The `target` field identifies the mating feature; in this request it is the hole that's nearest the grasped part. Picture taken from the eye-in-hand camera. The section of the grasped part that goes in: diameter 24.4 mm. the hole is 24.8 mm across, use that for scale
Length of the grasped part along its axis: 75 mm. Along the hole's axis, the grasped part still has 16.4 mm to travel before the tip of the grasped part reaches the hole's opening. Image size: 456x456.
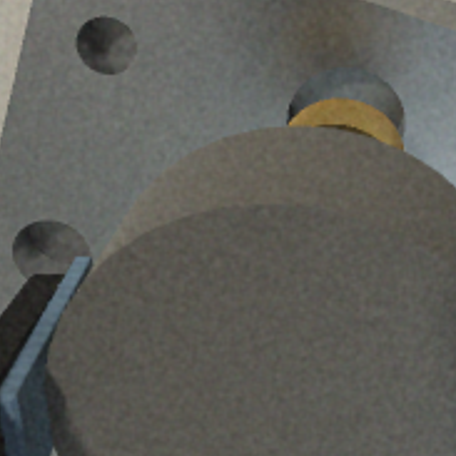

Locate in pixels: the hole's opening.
[346, 123]

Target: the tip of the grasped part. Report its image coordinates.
[342, 155]

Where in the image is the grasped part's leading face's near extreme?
[348, 99]

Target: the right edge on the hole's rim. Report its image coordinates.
[404, 129]

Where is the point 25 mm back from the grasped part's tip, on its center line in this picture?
[328, 216]

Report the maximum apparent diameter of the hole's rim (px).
118

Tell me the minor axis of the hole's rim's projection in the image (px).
109

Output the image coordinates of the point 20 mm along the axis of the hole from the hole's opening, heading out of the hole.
[341, 163]

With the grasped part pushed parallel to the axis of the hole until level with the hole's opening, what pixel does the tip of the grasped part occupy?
[345, 122]

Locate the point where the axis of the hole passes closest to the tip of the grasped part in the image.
[342, 155]

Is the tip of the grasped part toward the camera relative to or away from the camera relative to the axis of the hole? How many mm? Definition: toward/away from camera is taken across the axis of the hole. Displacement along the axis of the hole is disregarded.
0.1 mm toward

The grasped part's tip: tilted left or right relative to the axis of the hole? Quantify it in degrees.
3° right

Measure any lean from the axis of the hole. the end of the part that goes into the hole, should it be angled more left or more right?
left
